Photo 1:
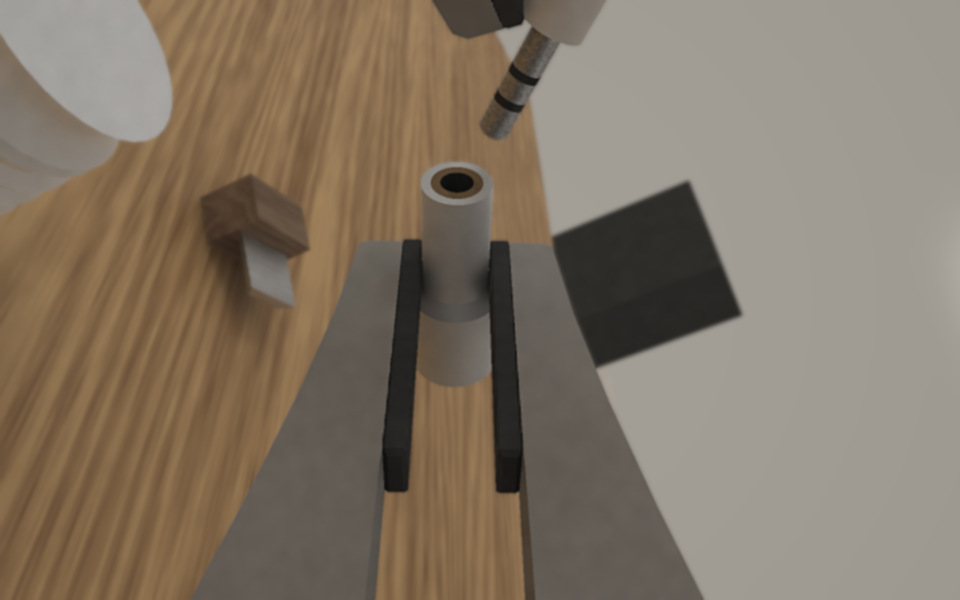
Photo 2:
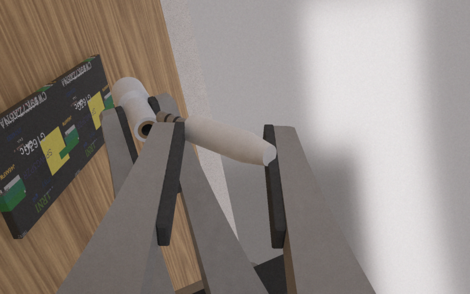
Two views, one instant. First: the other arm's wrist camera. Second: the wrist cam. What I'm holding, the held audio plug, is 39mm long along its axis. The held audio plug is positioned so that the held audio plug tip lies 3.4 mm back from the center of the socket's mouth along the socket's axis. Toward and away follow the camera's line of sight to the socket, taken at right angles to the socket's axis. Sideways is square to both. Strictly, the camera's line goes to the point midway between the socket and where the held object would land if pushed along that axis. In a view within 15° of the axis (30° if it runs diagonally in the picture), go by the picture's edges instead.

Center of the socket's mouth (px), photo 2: (147, 129)
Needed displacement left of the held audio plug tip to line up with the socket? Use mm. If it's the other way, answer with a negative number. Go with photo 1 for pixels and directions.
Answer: 3.6
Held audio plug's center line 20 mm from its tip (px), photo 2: (209, 134)
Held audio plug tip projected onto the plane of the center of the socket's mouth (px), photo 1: (490, 158)
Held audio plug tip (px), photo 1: (491, 133)
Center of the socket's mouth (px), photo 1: (457, 182)
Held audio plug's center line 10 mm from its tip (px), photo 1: (533, 57)
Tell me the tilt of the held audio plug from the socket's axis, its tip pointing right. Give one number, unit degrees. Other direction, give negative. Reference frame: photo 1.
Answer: -24
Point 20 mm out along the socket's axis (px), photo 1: (459, 12)
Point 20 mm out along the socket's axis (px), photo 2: (166, 165)
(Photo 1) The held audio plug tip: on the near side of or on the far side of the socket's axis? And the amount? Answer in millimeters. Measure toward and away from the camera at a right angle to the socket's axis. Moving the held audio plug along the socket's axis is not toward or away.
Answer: 4.9 mm to the far side
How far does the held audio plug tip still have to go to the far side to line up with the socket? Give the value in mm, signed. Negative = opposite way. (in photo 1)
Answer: -4.9
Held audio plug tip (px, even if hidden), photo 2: (159, 116)
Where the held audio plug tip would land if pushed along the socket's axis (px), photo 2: (156, 111)
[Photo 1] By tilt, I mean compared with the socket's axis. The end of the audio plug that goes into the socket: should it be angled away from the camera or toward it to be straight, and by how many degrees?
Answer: Away from the camera, 4°
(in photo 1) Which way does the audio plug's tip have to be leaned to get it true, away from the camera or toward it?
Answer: Away
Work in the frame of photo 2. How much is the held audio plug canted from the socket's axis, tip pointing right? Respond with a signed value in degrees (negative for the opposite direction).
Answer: -24
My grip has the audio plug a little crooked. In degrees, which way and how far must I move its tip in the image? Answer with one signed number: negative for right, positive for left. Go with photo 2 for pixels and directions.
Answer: -24°
